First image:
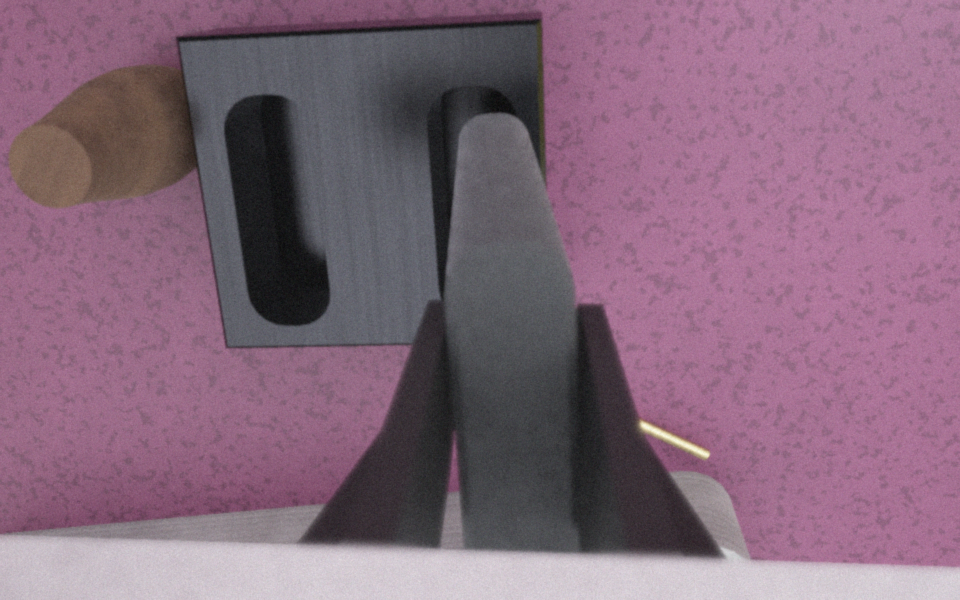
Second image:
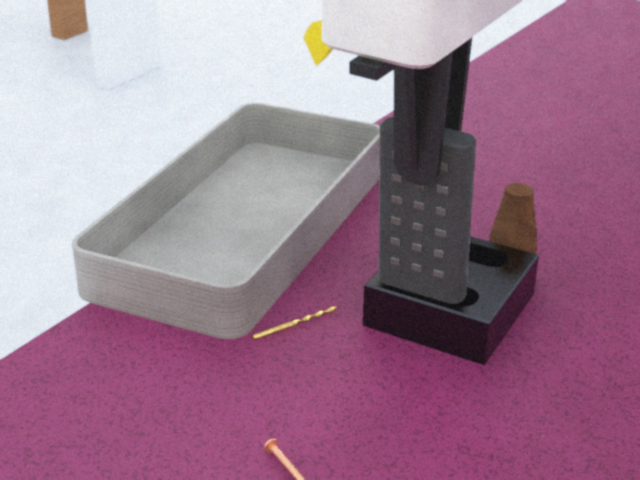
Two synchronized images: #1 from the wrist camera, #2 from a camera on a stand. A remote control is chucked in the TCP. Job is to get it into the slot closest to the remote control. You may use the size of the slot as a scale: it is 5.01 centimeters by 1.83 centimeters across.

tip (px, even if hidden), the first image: (498, 224)
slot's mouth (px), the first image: (476, 209)
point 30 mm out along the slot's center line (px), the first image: (464, 253)
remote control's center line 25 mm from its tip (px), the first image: (501, 262)
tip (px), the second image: (421, 287)
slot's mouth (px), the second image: (430, 286)
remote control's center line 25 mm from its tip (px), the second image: (423, 246)
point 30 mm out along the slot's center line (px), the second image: (434, 235)
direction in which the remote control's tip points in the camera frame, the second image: [0.03, 0.82, 0.57]
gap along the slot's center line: 1.2 mm
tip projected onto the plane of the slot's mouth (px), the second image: (421, 289)
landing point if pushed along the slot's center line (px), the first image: (498, 223)

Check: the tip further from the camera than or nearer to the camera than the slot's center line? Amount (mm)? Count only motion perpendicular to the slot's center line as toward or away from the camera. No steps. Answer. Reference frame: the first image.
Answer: 1.8 mm further

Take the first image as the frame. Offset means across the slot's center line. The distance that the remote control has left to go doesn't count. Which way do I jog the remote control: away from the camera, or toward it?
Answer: toward

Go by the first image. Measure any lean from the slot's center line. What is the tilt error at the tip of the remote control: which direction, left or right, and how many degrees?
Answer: Left, 4.2°

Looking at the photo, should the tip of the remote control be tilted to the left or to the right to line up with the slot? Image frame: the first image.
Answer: To the right.

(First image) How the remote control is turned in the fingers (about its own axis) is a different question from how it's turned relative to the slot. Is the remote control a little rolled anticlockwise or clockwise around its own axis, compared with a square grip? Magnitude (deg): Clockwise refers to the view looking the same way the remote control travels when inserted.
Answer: 3.8° anticlockwise

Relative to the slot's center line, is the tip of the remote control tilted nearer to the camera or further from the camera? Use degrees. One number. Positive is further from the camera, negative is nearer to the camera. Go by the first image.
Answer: 1.3

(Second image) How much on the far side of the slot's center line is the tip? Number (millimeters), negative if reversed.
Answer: -2.9

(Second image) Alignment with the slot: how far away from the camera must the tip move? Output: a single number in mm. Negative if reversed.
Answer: 2.9
